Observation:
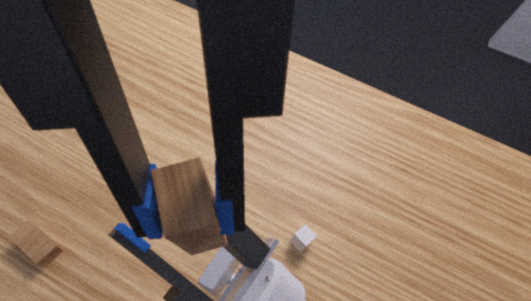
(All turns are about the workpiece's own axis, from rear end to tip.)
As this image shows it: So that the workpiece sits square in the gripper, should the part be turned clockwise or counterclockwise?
clockwise
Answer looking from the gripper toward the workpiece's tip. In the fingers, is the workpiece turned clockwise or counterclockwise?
counterclockwise
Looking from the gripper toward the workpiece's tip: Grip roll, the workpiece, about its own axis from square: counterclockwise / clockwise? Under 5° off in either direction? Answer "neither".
counterclockwise
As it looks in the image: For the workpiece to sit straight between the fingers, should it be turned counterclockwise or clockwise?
clockwise
